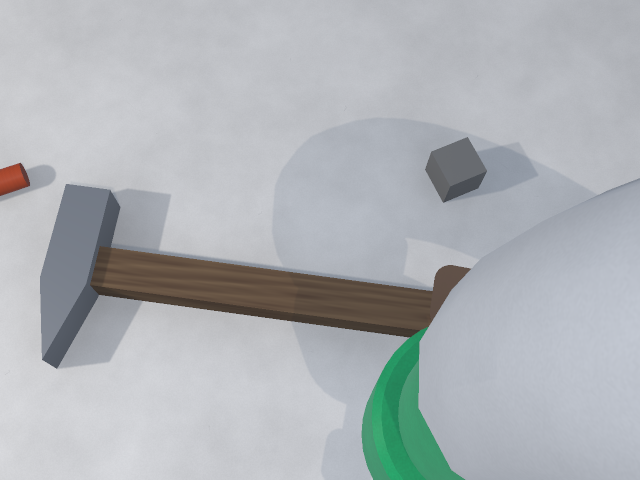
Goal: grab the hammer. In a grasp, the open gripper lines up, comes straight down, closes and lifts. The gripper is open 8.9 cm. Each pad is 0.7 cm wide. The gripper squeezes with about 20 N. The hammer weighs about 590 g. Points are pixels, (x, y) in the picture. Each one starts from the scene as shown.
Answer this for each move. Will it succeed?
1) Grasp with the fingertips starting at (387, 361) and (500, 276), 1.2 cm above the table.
No.
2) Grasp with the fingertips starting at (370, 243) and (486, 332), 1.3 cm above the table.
No.
